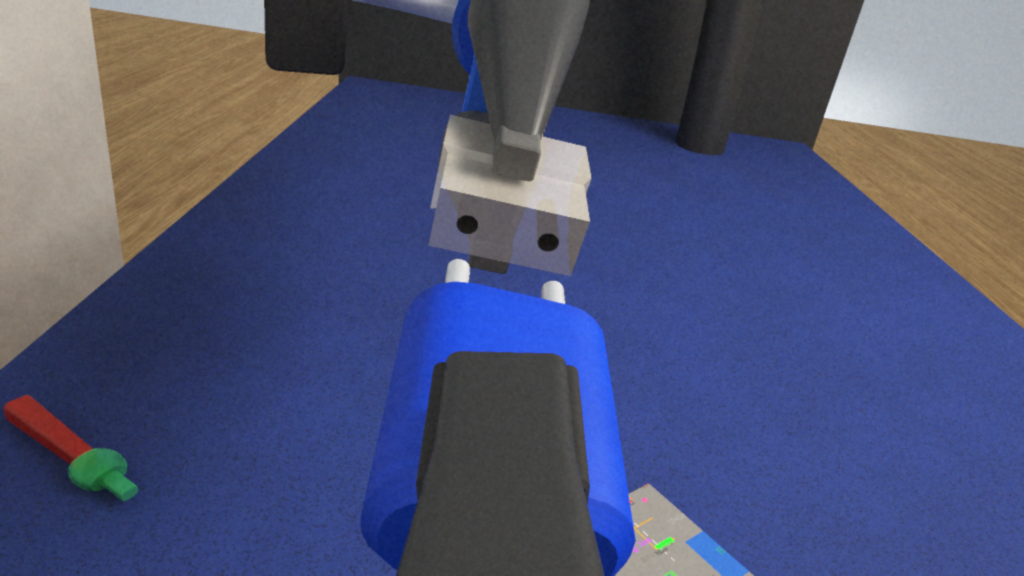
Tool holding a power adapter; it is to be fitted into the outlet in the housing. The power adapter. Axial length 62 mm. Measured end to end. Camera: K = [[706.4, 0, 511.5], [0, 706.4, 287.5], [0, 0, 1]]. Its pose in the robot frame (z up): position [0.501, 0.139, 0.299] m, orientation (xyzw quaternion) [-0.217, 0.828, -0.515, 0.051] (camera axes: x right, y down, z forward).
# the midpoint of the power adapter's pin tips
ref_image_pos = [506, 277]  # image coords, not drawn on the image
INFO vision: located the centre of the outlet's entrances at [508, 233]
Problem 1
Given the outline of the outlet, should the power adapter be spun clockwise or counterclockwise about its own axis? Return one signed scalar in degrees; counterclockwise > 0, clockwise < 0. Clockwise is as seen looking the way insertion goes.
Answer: +1.2
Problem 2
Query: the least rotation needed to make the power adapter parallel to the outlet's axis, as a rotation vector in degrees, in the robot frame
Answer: [0, 0, 0]
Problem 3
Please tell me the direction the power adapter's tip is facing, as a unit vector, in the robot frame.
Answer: [0.42, -0.90, 0.12]
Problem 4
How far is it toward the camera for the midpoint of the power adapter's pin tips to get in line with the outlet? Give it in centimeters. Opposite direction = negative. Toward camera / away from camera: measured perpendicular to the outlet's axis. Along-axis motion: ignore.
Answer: -0.4
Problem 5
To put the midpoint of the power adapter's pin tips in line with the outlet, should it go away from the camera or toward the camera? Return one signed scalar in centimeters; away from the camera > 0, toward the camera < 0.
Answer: +0.4
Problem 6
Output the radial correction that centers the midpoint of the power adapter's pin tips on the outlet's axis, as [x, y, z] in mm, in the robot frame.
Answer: [-0.3, -0.7, -4.3]
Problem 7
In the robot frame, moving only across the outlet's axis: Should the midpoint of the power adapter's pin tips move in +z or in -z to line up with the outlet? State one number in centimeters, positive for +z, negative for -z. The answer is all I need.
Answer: -0.4
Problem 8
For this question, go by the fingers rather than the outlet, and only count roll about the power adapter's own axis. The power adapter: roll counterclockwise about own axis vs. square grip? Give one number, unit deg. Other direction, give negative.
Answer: -13.7
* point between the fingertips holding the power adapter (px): [503, 472]
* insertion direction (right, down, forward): [0.01, -0.57, 0.82]
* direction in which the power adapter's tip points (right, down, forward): [0.01, -0.57, 0.82]
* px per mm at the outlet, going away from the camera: 3.8
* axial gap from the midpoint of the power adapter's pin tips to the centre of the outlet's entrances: 2.5 cm
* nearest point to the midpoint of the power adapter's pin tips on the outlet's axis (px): [505, 296]
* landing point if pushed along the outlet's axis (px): [508, 216]
